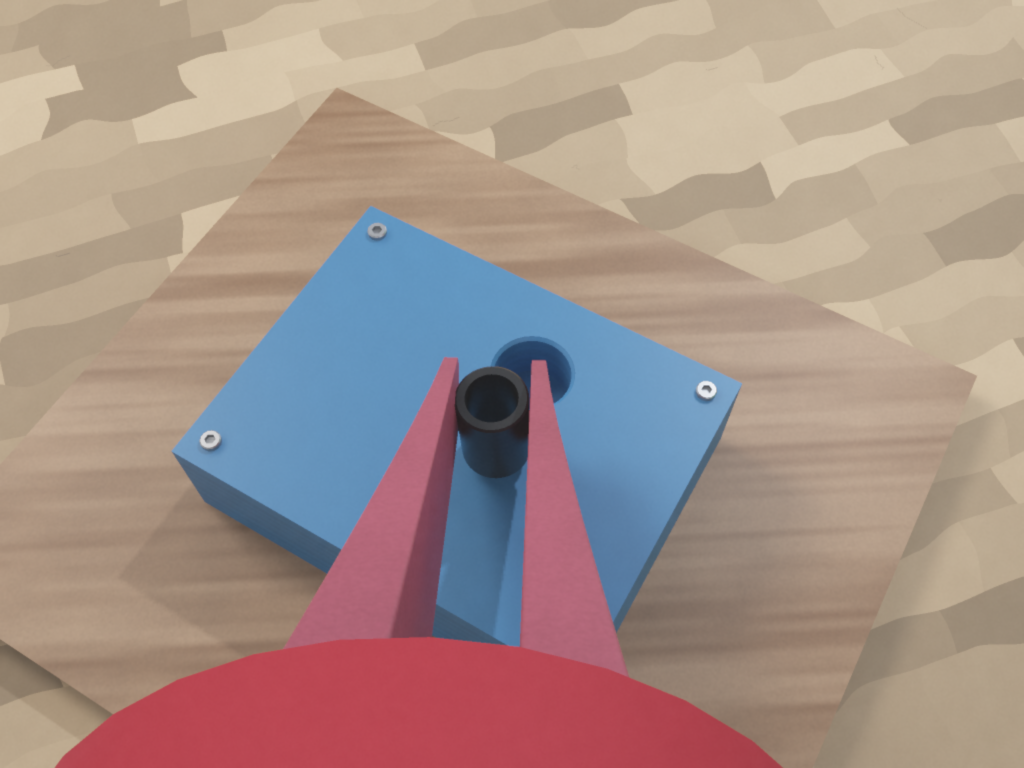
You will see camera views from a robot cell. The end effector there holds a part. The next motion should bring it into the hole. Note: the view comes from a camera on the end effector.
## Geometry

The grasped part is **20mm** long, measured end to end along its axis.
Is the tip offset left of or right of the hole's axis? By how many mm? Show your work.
Tip at (496, 446), hole at (532, 372)
Gap along the axis ≈ 3.1 mm
Pushed straight in, it lands at (496, 453)
Its miss has a component of 35.6 px left
Scale that way ≈ 5.05 px/mm
Offset = 35.6 / 5.05 = 7.0 mm
Final answer: Left, 7.0 mm

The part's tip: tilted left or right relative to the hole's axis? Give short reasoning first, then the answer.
Tip at (496, 446)
20 mm back along its center line: (491, 398)
If it were straight, that would be at (494, 397)
The difference has a component of 3.2 px left
At about 5.72 px/mm, that's 3.2 / 5.72 = 0.6 mm
Its rear end leans asin(0.6 / 20) = 2° that way, so its tip points right
Final answer: Right

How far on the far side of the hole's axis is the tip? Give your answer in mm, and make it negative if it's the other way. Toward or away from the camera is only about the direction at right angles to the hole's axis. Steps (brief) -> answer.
Tip at (496, 446), hole at (532, 372)
Gap along the axis ≈ 3.1 mm
Pushed straight in, it lands at (496, 453)
Its miss has a component of 80.9 px toward the camera
Scale that way ≈ 4.49 px/mm
Offset = 80.9 / 4.49 = 18.0 mm
Final answer: -18.0
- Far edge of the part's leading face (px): (496, 415)
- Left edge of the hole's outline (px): (493, 372)
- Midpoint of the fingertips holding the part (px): (494, 393)
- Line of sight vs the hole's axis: 29°
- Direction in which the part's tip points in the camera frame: [0.03, 0.48, 0.88]
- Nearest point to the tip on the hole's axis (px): (532, 364)
